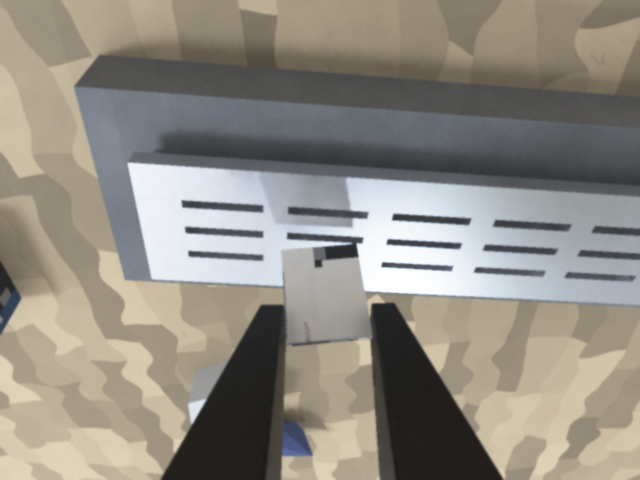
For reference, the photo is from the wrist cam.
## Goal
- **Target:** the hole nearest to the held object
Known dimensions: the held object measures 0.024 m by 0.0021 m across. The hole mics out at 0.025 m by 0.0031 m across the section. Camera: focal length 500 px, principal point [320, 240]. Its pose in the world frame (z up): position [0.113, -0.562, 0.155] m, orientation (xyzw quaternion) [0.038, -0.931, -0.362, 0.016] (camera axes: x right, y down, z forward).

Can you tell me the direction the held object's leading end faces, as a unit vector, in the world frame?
[0.11, -0.19, -0.98]
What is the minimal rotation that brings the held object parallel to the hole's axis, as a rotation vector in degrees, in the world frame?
[11, 6, 0]
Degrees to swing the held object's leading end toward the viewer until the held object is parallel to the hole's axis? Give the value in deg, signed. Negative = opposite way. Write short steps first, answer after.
If it were straight, the held object would be seen about 43° from end-on
It's seen about 55° from end-on
Its back end leans 55 - 43 = 12° away from the viewer, so its leading end points toward the viewer
=> -12
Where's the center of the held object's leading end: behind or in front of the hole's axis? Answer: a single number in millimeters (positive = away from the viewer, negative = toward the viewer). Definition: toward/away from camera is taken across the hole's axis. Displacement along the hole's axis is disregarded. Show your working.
Leading end at [319, 248], hole at [325, 238]
Gap along the axis ≈ 5.0 mm
Pushed straight in, it lands at [319, 237]
Its miss has a component of 0.9 px toward the viewer
Scale that way ≈ 2.29 px/mm
Offset = 0.9 / 2.29 = 0.4 mm
=> -0.4
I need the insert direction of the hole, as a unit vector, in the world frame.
[0.00, 0.00, -1.00]
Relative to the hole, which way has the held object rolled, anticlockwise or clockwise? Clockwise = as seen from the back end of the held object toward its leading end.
Anticlockwise
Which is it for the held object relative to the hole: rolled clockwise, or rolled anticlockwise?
Anticlockwise
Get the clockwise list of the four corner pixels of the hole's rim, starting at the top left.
[286, 232], [364, 237], [362, 244], [286, 239]
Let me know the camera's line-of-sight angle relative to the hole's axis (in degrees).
42°
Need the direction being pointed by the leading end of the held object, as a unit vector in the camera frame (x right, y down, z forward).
[-0.10, -0.81, 0.58]
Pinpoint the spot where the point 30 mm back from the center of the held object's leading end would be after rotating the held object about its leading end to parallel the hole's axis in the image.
[319, 323]
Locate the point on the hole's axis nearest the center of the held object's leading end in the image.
[325, 248]
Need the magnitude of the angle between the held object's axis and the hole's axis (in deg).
13°
